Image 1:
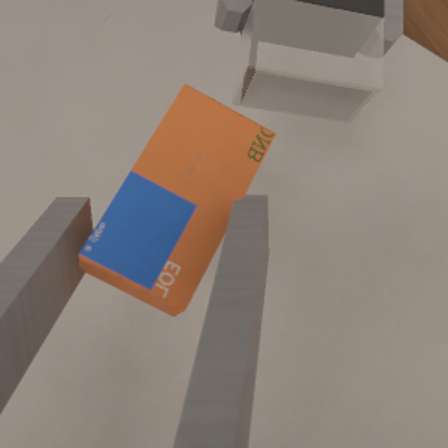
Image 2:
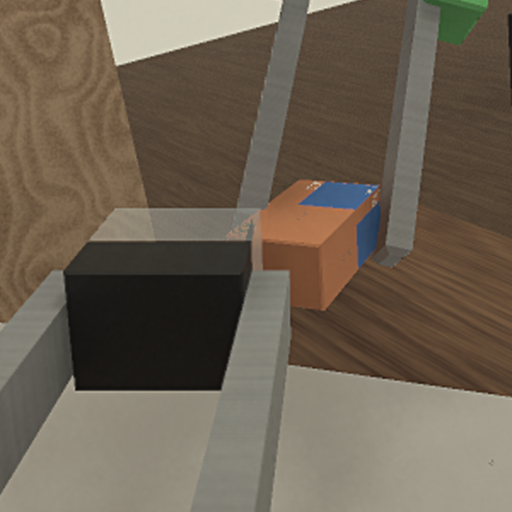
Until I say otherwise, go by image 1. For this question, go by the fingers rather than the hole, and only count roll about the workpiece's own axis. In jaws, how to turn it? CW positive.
-19.1°

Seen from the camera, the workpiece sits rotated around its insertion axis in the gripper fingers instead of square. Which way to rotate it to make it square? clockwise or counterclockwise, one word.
counterclockwise

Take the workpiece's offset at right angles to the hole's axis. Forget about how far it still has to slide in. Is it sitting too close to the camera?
No

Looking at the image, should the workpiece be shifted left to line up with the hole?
No

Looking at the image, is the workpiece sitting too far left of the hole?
Yes

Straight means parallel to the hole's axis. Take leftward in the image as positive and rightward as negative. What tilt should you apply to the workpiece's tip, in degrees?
20.3°

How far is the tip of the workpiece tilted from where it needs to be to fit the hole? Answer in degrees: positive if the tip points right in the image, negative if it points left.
+20.3°

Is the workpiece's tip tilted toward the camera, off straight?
No.

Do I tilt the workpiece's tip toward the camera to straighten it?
Yes.

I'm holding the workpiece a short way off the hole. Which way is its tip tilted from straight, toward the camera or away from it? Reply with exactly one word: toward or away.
away

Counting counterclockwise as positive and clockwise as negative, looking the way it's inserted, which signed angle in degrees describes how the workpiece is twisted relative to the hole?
-2.7°

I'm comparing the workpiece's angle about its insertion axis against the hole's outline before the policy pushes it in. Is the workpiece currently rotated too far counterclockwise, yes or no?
No.

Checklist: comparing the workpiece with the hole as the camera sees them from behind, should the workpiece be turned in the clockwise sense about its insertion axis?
No
